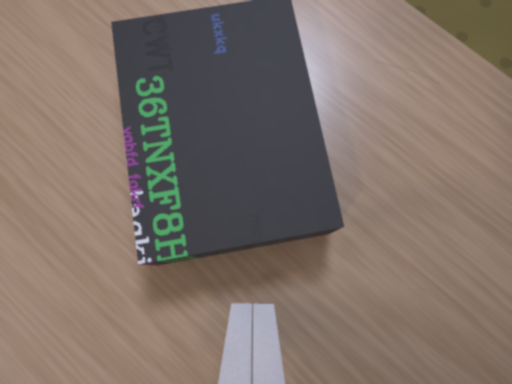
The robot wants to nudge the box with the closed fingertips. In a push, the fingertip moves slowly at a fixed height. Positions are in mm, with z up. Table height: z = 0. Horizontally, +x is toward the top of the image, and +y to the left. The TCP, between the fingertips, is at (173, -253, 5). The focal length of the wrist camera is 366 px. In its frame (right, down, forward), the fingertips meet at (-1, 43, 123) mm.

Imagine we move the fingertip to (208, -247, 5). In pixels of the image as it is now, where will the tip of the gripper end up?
(235, 216)

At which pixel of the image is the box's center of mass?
(223, 131)

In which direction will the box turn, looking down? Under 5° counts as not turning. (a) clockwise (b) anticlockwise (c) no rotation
c
